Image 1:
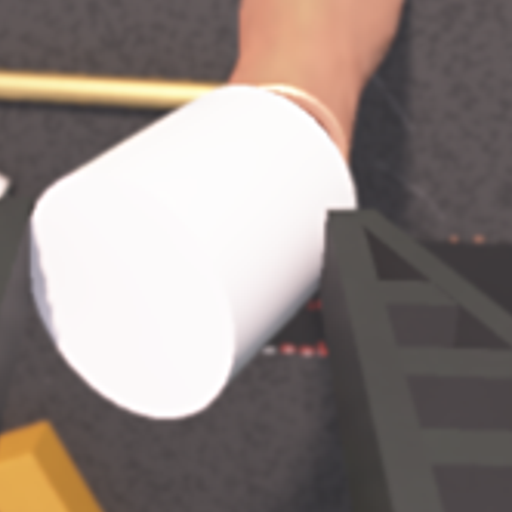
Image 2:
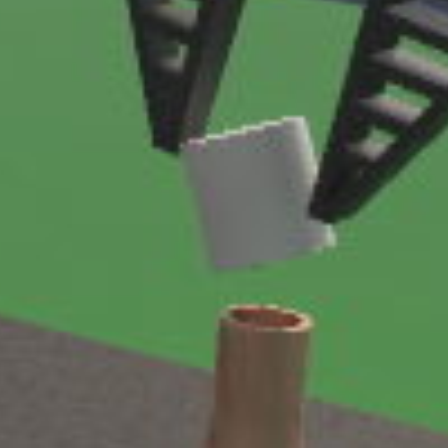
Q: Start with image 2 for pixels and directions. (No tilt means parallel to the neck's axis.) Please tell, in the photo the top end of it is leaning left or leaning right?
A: left
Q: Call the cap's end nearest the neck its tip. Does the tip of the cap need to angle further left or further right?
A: Further left
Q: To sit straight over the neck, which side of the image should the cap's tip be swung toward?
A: Left
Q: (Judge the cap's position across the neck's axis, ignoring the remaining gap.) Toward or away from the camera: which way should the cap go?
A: Toward the camera
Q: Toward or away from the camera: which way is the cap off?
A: Away from the camera
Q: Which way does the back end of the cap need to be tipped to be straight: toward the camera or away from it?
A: The back end needs to be tipped toward the camera.
